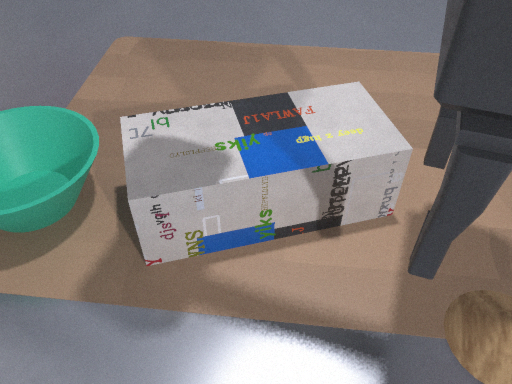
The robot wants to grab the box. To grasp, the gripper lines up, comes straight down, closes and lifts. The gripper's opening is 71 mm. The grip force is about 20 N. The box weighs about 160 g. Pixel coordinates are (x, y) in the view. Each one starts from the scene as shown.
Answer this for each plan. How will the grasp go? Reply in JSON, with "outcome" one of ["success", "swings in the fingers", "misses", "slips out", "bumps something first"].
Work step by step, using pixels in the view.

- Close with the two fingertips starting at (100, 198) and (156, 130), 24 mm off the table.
Way in: clear.
The fingers overlap it by 32 mm from their tips.
They meet a corner or a slope.
That's too steep for friction to hold.
Answer: {"outcome": "slips out"}

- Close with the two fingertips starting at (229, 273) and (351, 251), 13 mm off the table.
Way in: clear.
Between the pads: nothing. They close 20 mm to the side of it.
Answer: {"outcome": "misses"}
